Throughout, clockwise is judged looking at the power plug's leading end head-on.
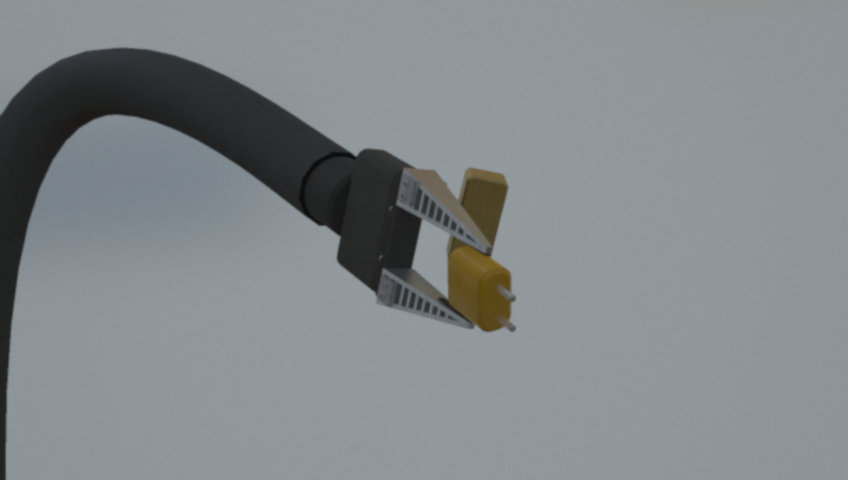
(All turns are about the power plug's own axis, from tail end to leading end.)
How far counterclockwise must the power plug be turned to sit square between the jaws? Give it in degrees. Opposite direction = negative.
-16

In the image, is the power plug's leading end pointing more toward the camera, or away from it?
Toward

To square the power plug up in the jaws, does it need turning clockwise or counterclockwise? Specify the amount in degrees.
Clockwise, 16 degrees
